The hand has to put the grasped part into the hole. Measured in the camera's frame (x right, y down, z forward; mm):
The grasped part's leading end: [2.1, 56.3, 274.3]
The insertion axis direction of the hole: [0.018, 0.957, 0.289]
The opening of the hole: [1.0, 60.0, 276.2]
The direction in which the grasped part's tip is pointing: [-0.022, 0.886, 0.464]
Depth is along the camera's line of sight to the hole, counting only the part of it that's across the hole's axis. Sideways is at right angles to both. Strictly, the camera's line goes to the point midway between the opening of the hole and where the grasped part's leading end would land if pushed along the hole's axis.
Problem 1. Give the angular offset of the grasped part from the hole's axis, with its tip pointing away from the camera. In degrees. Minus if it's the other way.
11
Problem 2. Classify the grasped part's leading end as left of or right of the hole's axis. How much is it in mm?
Right, 1 mm
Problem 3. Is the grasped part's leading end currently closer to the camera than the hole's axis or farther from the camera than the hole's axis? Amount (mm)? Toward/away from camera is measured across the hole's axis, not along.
Closer, 1 mm
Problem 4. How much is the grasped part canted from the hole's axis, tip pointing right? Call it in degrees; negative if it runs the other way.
-2
